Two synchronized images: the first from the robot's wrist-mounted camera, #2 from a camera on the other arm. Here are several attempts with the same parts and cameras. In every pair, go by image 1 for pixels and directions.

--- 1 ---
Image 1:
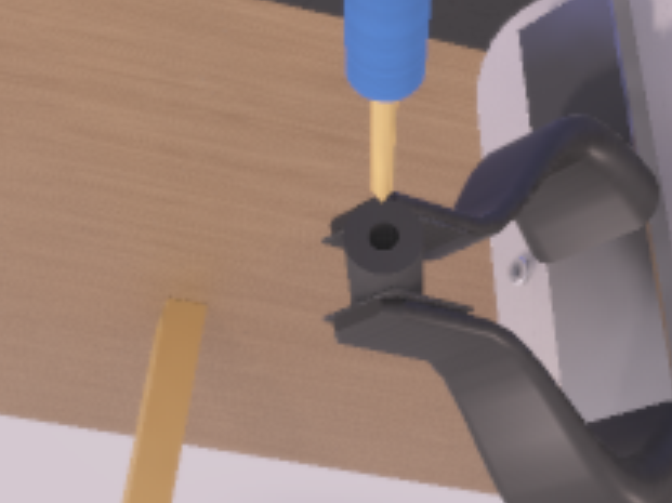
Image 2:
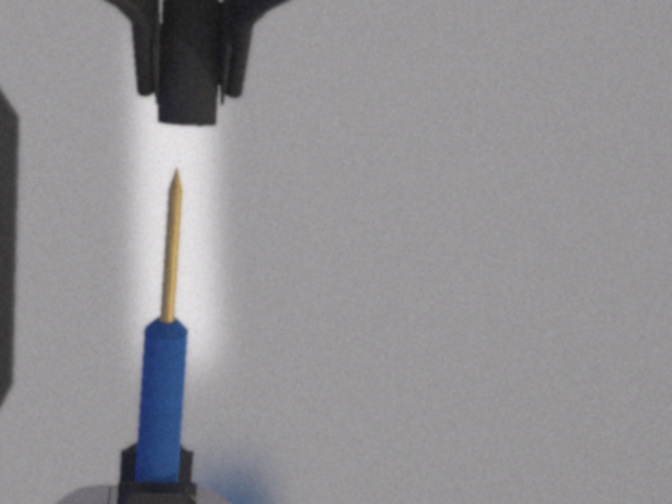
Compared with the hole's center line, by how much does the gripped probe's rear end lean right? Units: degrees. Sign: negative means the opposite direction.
2

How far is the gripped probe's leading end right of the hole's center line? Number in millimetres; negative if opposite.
0.0

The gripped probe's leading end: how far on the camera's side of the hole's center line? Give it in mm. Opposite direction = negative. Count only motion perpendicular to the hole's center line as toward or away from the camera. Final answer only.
-1.3

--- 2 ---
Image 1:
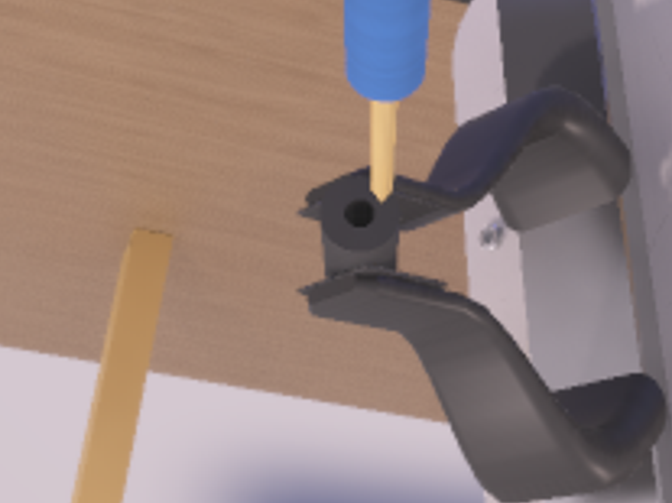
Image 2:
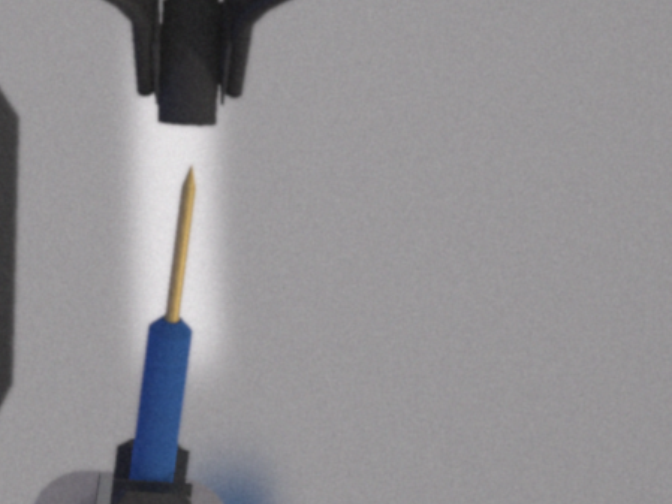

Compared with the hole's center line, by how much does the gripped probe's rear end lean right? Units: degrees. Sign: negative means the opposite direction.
0

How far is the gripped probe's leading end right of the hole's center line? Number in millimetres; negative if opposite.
2.7

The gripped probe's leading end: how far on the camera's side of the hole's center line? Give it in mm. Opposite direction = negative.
1.0

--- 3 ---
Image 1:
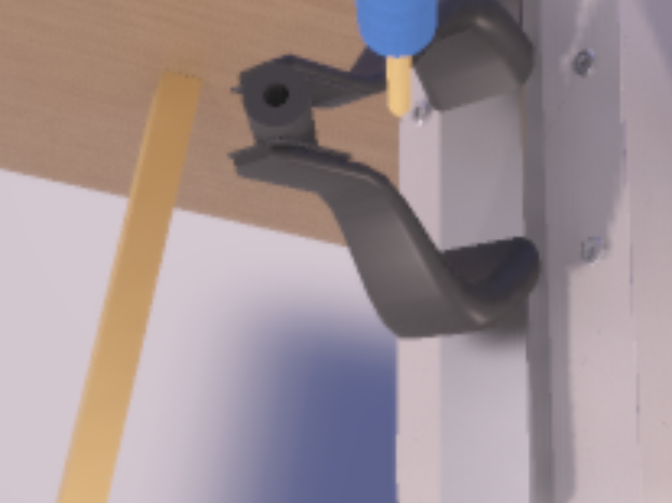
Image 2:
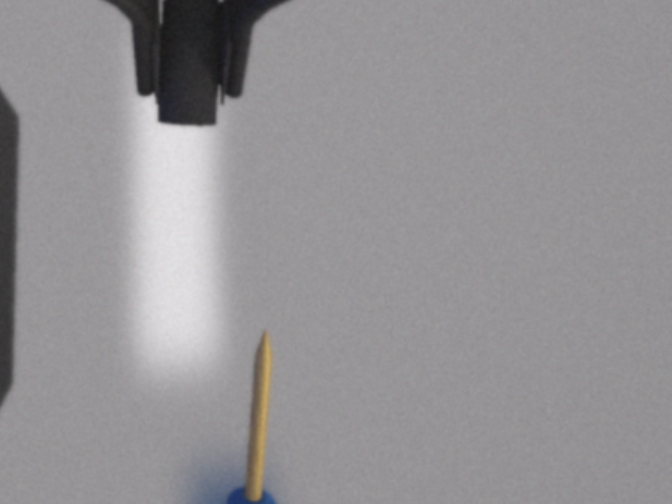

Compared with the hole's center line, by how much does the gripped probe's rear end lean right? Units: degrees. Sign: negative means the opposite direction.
-1

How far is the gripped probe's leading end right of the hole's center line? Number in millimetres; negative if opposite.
16.6

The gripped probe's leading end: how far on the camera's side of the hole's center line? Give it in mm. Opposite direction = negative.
15.1
